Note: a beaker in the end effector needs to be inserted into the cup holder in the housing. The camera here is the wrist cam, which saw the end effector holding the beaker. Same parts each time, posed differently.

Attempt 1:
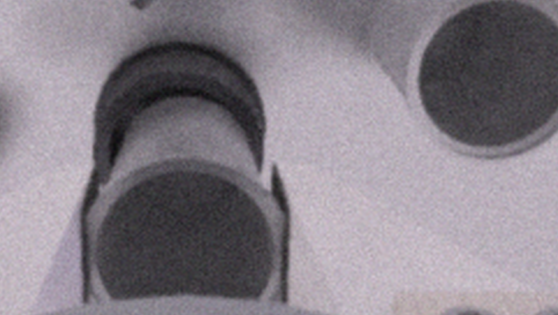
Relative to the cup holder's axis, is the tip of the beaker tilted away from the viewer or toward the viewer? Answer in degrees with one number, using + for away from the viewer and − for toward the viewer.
0
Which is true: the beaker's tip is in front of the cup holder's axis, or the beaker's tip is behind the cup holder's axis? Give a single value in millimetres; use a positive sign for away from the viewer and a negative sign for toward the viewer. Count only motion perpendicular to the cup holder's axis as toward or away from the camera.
-0.2
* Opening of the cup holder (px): (178, 154)
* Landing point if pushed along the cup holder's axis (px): (185, 153)
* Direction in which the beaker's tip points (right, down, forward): [0.00, -0.27, 0.96]

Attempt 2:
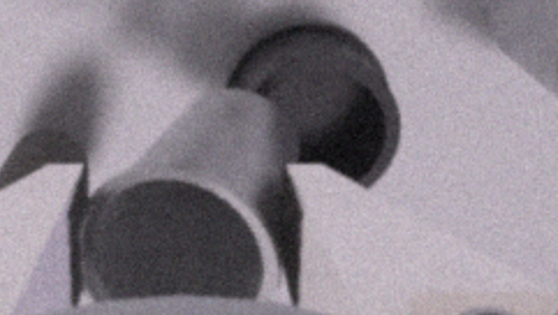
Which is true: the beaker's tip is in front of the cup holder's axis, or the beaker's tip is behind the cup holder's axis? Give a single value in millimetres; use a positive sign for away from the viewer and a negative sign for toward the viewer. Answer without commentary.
-6.9
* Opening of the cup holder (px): (319, 134)
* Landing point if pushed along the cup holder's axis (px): (231, 127)
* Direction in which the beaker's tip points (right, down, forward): [0.26, -0.33, 0.91]

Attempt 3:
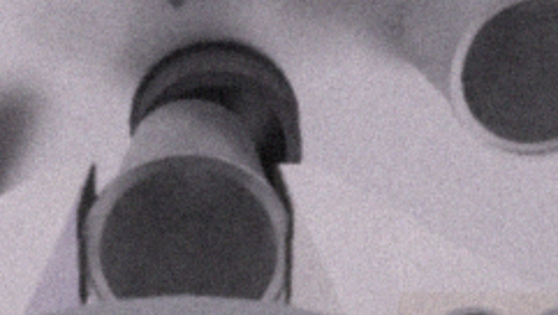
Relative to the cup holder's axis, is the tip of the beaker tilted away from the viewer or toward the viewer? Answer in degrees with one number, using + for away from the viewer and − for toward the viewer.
1
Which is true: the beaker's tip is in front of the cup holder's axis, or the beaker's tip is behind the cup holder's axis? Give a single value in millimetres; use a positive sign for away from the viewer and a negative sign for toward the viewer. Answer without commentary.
0.3
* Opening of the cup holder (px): (217, 151)
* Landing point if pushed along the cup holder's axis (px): (191, 154)
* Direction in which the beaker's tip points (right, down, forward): [0.02, -0.24, 0.97]

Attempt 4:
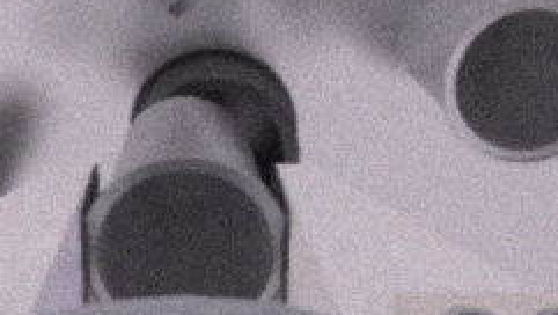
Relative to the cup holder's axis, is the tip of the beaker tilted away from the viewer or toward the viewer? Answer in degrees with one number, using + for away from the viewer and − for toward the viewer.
0
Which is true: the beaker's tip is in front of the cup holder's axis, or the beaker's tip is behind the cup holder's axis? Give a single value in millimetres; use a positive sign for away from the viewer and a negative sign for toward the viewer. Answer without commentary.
-2.7
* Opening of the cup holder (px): (216, 157)
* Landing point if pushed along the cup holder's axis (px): (185, 146)
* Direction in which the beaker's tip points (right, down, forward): [0.00, -0.27, 0.96]

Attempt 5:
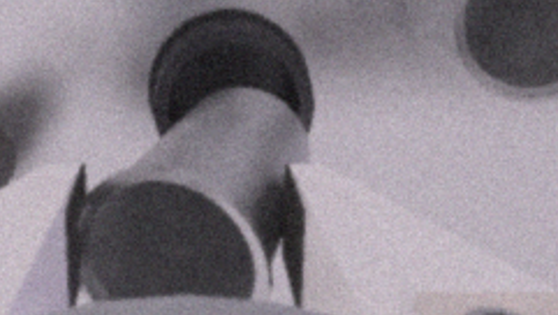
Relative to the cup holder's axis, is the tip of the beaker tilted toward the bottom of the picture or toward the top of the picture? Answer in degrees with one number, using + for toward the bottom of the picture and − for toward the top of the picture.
-9
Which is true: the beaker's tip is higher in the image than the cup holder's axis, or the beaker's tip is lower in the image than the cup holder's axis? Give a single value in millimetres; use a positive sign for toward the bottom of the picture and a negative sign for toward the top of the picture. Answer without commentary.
4.6
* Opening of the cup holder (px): (233, 107)
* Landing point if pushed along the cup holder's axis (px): (240, 129)
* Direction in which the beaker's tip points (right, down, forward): [0.33, -0.34, 0.88]

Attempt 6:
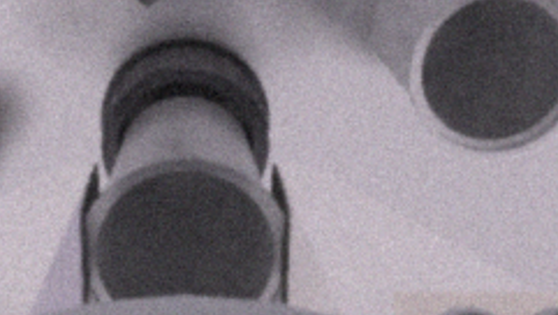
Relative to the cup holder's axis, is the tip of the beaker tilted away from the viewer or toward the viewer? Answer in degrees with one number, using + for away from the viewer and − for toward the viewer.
0
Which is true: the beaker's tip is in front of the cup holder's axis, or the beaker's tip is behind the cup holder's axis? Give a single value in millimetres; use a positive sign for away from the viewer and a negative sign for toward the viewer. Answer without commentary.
0.0
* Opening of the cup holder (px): (185, 148)
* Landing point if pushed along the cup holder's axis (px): (185, 148)
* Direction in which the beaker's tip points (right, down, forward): [0.00, -0.27, 0.96]
